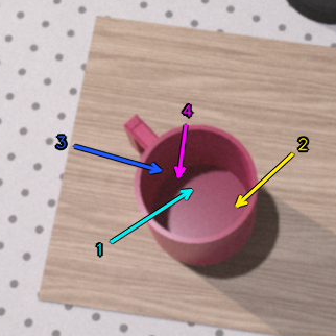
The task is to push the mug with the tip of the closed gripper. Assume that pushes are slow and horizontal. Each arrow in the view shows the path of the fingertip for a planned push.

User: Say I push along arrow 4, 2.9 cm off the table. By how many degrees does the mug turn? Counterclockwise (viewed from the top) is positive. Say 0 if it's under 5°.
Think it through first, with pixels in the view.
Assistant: The push goes from (185, 125) to (178, 176).
In the view, it goes mostly down.
The center of mass is at (193, 195).
The push's line passes left of the center of mass.
Pushing down, left of the center of mass, turns it counterclockwise.
Answer: 23
